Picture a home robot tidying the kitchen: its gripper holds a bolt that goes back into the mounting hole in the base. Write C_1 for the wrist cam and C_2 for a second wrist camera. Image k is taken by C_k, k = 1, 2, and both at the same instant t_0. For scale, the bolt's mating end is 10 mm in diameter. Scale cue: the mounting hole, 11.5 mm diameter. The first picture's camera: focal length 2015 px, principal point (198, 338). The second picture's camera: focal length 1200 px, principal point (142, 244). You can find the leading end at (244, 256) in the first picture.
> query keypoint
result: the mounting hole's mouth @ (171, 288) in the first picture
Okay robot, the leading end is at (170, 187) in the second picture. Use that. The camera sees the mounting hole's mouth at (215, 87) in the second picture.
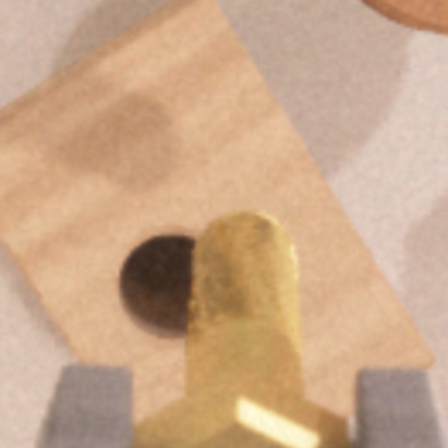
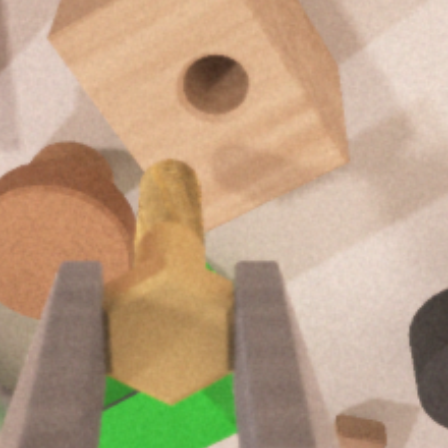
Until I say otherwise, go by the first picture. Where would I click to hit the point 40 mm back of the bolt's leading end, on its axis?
(243, 432)

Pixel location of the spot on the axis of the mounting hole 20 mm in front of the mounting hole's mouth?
(176, 319)

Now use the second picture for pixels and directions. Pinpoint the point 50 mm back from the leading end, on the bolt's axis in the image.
(169, 323)

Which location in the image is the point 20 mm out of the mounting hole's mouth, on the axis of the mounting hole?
(211, 144)

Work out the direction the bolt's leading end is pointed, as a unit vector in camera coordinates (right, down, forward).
[0.02, -0.38, 0.93]

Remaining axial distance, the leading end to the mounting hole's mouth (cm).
2.3 cm

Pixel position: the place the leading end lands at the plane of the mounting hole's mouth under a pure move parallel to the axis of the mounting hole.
(178, 120)

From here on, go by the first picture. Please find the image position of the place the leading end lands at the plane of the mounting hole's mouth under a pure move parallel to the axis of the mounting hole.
(232, 227)

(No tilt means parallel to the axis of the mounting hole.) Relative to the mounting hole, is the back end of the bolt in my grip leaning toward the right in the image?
No

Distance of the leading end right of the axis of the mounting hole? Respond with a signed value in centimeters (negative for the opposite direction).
0.6

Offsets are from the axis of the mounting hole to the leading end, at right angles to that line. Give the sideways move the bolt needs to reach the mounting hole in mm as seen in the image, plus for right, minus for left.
-6 mm

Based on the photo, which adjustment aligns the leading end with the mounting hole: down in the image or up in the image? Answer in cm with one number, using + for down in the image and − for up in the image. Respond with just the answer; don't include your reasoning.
0.6

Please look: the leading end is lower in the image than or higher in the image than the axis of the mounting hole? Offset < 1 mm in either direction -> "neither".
Higher

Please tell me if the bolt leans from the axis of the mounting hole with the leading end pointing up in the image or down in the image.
Up
